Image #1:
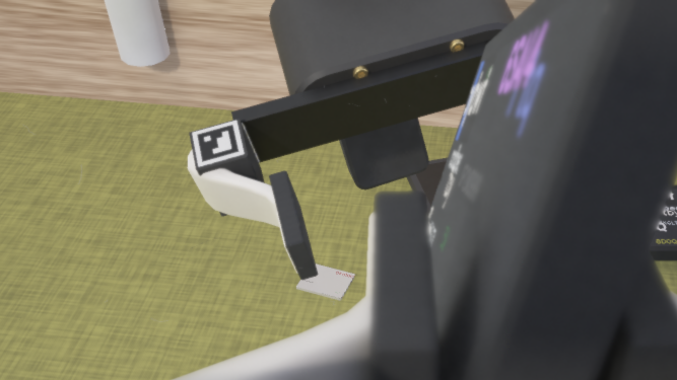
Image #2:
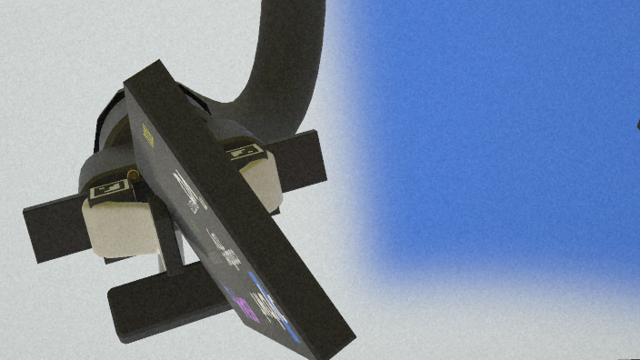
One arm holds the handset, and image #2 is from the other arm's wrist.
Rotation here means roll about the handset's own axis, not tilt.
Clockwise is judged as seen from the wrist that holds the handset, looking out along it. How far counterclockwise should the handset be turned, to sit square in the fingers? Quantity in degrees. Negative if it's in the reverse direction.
19.4

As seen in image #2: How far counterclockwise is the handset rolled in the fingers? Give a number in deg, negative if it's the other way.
19.4

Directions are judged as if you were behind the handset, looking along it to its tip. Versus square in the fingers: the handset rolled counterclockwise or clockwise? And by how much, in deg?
19.4 degrees clockwise

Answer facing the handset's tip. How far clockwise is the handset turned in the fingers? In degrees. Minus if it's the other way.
-19.4

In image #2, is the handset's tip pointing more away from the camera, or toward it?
toward
